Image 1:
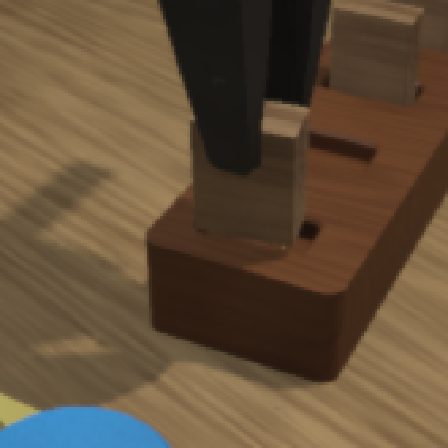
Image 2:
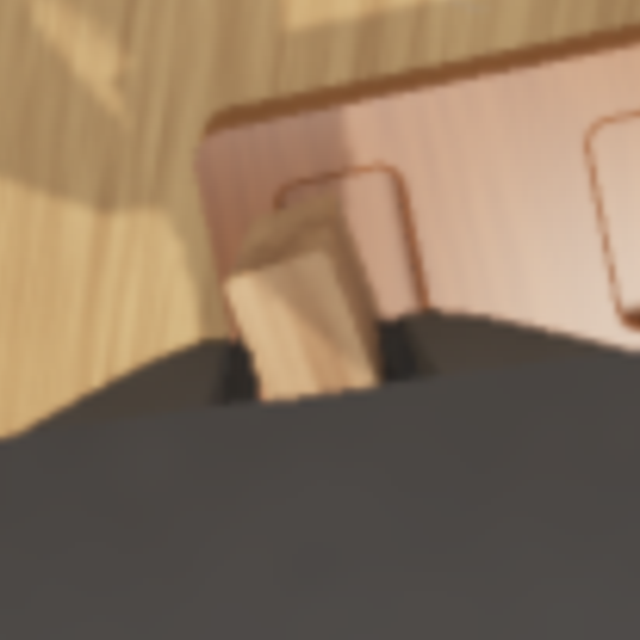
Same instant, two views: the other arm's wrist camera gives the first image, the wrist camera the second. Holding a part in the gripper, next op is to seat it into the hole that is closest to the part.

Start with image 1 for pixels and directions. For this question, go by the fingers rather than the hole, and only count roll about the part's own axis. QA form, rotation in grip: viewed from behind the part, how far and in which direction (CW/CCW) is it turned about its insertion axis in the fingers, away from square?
12° CCW
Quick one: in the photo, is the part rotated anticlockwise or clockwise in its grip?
It's rotated anticlockwise in its grip.
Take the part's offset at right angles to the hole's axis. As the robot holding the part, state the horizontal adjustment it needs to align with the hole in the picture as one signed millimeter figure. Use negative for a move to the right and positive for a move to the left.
-1.7 mm
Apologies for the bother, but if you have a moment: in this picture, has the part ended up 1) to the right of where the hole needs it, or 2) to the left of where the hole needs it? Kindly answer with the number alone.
2
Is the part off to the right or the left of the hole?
It's off to the left.
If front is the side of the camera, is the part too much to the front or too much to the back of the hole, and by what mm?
Too much to the front, 3.2 mm.
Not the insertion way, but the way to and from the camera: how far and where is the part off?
3.2 mm too close to the camera
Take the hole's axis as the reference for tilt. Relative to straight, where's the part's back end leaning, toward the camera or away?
It's leaning toward the camera.
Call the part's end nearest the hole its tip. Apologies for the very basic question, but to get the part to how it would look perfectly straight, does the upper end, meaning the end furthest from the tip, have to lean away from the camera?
Yes
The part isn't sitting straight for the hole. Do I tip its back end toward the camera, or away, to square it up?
Away
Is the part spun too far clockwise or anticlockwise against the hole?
anticlockwise
